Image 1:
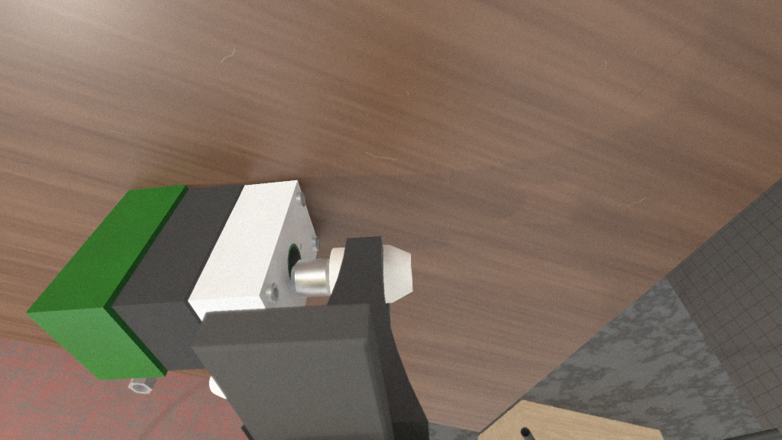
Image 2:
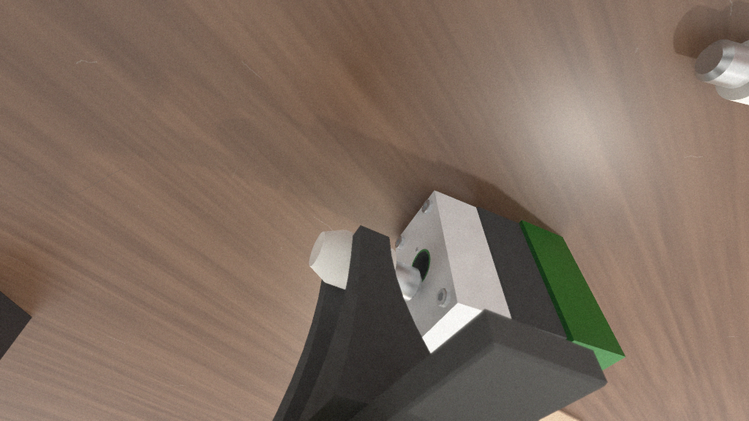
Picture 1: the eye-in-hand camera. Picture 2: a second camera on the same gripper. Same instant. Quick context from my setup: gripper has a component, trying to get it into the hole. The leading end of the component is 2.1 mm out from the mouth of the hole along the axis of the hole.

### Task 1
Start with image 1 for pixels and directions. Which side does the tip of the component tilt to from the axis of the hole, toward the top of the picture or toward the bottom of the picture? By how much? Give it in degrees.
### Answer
up, 1 degree
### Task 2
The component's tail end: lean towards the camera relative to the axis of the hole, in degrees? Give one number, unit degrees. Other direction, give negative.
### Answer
-3
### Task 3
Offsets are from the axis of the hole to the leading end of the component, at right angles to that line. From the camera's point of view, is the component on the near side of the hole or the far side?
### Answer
The near side.
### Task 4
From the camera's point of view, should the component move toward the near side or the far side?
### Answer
Toward the far side.
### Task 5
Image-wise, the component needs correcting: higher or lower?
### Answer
Higher
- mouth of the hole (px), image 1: [295, 264]
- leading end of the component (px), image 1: [294, 278]
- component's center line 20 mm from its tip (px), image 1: [352, 275]
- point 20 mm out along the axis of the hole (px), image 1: [349, 260]
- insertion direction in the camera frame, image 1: [-0.99, 0.09, 0.10]
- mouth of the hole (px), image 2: [419, 267]
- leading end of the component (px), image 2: [414, 286]
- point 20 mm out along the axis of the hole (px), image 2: [373, 251]
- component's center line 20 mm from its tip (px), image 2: [368, 268]
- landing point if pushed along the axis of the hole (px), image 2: [419, 287]
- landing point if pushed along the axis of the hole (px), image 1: [288, 279]
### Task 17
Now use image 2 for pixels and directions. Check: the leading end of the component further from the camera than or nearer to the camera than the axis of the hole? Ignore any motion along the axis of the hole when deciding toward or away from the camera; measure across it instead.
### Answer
nearer
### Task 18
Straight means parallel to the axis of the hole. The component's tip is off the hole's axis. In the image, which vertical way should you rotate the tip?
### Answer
Up
